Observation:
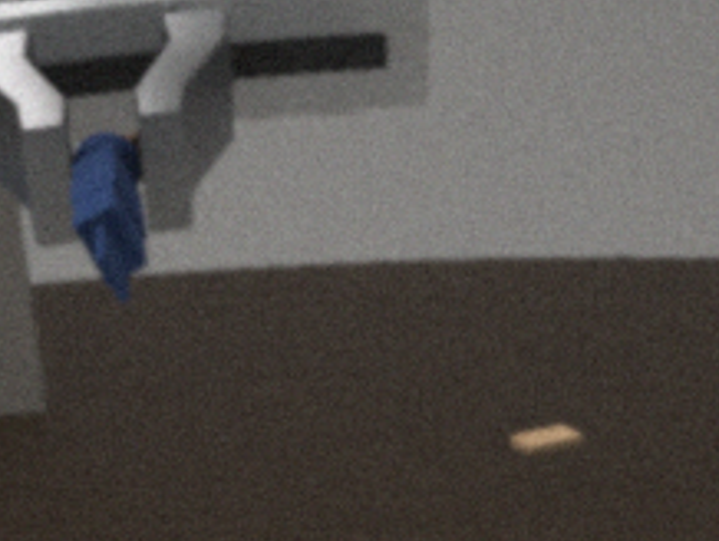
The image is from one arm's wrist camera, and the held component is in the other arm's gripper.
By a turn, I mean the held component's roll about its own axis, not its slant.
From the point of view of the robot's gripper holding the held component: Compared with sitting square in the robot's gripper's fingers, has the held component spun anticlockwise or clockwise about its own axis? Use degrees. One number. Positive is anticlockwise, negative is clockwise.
-22
